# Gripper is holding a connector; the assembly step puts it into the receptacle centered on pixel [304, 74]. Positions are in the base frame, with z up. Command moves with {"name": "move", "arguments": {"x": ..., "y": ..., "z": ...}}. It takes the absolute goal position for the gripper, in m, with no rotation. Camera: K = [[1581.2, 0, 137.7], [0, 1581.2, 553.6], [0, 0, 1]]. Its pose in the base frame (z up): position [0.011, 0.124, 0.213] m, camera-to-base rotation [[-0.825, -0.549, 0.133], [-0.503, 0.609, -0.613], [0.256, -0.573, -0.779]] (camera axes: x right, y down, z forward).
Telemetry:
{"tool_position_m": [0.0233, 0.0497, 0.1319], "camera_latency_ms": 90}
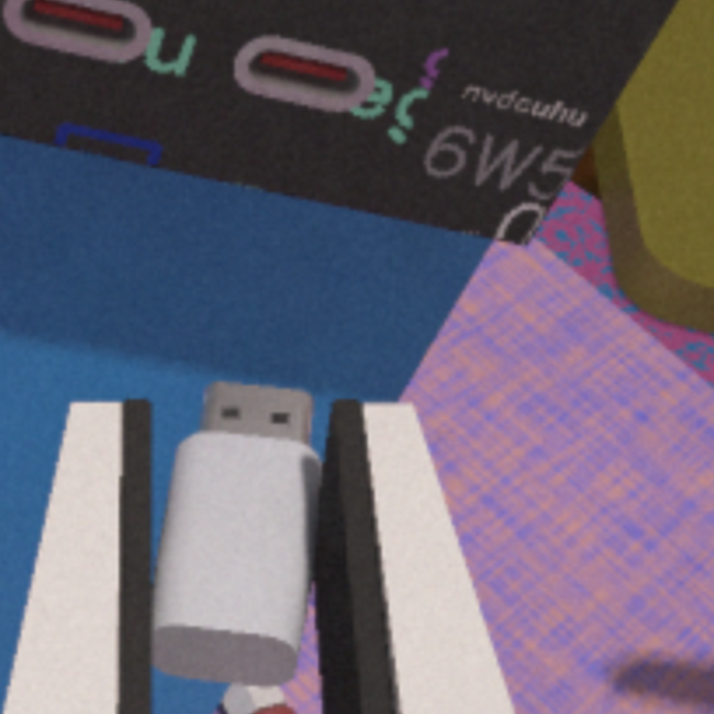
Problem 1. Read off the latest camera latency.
90 ms
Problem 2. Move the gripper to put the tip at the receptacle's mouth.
{"name": "move", "arguments": {"x": 0.0340, "y": 0.0321, "z": 0.1459}}
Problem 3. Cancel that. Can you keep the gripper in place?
{"name": "move", "arguments": {"x": 0.0233, "y": 0.0497, "z": 0.1319}}
